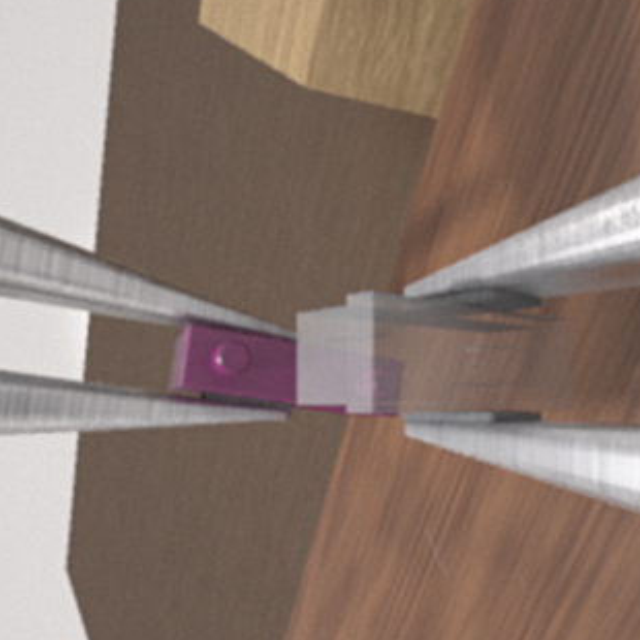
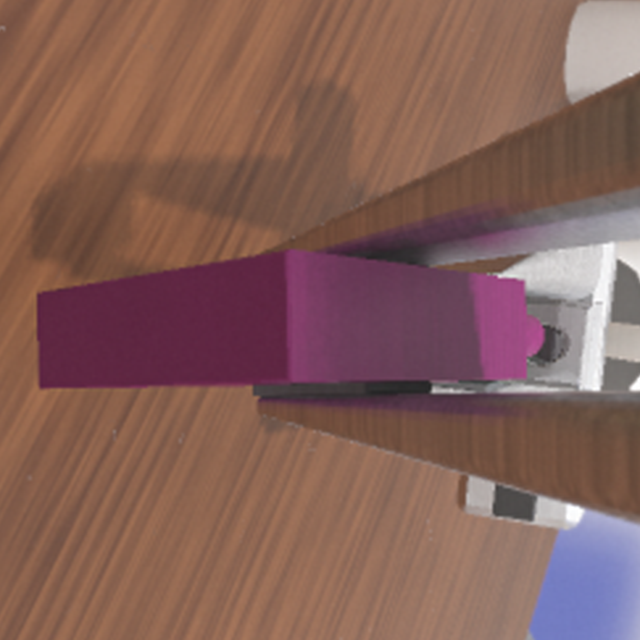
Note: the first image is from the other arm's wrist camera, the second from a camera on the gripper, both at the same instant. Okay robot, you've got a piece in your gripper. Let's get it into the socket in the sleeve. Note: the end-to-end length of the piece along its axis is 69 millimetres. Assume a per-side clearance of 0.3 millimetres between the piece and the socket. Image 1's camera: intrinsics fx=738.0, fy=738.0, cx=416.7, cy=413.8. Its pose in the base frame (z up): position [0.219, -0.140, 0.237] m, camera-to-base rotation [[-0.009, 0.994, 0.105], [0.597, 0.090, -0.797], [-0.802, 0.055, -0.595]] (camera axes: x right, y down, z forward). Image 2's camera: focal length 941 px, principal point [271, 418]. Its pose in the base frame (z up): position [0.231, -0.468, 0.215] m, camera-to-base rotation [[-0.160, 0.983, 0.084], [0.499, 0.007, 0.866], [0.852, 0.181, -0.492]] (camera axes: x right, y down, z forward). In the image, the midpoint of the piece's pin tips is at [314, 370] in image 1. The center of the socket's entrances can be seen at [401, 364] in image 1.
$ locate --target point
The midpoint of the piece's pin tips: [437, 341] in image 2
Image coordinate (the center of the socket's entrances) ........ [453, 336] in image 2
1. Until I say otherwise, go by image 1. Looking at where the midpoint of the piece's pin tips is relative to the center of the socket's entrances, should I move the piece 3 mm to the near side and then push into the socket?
No. That move goes the wrong way. Tilt the piece's tail end 23° to the near side, pivoting on its leading end. Twist it 8° clockwise, as seen from its tail end. Move the piece 3 mm to the far side. Then slide it straight in.
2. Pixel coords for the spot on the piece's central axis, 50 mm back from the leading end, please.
[275, 377]
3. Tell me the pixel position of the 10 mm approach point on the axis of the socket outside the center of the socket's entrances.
[371, 366]
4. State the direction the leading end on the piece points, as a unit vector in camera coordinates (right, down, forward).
[0.37, 0.01, -0.93]
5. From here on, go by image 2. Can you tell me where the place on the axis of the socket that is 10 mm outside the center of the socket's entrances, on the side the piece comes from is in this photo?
[442, 337]
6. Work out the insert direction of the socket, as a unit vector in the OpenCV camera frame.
[0.39, -0.09, 0.92]
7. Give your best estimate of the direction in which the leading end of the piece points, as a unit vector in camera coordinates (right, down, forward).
[0.72, -0.03, 0.70]
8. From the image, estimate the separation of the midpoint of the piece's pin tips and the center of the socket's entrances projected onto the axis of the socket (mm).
28 mm
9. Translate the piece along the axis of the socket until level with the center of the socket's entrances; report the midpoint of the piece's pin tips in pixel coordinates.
[466, 339]
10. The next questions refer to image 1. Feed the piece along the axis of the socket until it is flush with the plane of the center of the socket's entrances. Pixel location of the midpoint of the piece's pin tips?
[391, 365]
